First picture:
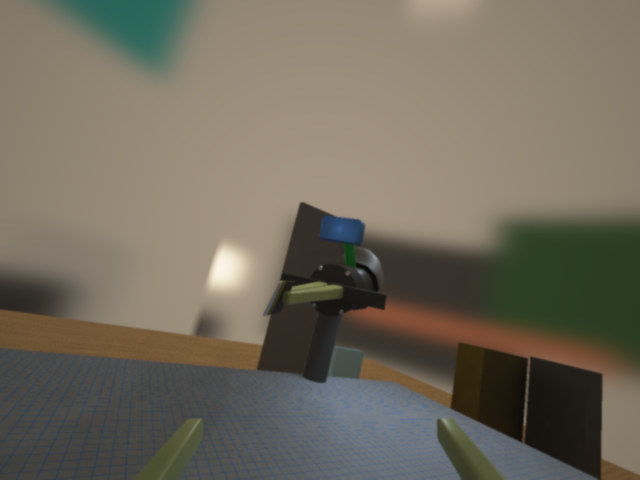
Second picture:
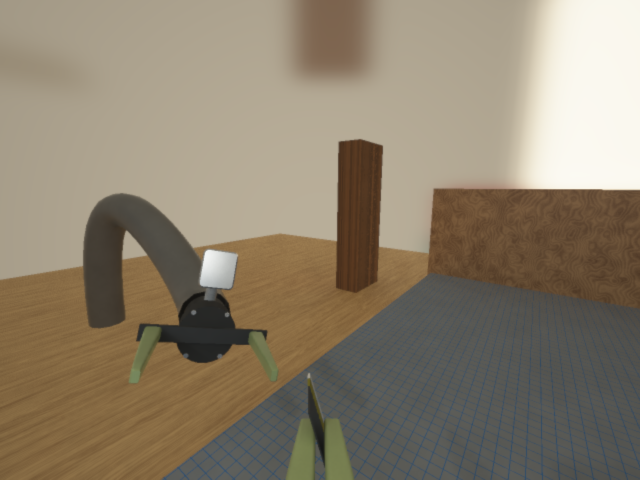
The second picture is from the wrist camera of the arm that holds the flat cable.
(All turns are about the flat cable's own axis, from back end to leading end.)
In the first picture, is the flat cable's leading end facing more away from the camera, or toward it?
toward
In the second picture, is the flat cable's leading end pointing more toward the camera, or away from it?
away
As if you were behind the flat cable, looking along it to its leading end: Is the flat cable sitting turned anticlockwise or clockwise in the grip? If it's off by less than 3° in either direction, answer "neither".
anticlockwise
